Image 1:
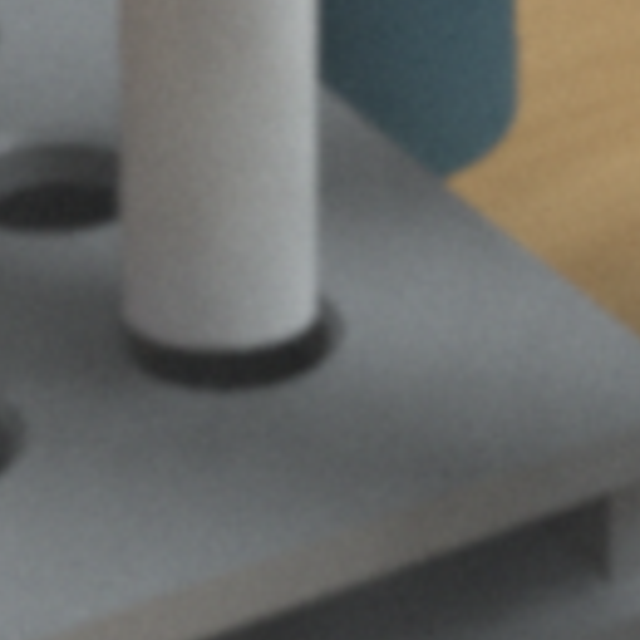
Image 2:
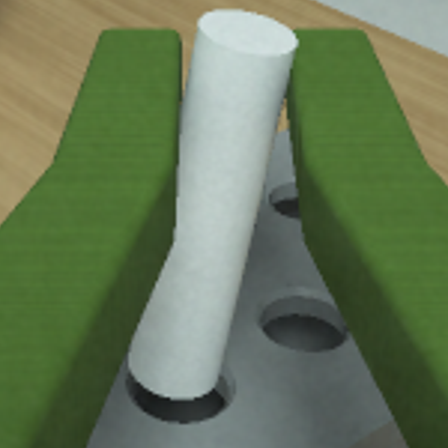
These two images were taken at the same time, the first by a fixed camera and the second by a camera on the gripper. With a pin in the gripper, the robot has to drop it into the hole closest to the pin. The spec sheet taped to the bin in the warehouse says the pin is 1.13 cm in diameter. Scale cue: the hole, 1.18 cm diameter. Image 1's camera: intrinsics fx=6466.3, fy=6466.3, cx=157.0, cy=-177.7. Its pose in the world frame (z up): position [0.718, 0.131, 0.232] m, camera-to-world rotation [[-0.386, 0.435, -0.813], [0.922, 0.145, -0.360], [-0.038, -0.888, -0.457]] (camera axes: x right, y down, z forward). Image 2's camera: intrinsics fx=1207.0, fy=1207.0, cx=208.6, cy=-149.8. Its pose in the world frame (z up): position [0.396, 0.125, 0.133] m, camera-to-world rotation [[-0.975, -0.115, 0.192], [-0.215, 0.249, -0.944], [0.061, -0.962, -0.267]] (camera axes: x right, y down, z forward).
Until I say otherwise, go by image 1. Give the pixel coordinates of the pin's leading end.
(218, 308)
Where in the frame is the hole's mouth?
(229, 331)
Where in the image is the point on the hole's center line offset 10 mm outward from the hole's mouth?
(224, 184)
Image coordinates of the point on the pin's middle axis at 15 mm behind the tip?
(217, 70)
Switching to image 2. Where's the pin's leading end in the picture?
(173, 365)
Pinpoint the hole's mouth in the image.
(181, 383)
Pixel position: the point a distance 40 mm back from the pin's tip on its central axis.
(238, 72)
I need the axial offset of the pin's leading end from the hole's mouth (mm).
2 mm
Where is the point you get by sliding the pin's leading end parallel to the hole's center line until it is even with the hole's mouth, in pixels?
(172, 380)
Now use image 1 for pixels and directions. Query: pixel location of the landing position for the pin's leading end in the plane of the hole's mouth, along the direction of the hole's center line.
(220, 340)
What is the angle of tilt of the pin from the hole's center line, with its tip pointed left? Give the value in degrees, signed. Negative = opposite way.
1.8
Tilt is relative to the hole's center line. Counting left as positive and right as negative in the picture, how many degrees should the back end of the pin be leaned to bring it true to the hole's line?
1.8°
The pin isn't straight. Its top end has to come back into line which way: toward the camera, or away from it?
toward
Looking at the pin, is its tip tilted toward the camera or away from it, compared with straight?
toward
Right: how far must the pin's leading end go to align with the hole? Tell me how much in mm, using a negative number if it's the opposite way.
1
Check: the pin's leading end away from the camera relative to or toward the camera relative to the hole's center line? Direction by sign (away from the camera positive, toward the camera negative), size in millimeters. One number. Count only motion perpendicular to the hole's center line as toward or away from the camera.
-1
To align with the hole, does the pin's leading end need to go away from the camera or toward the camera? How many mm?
Away, 1 mm
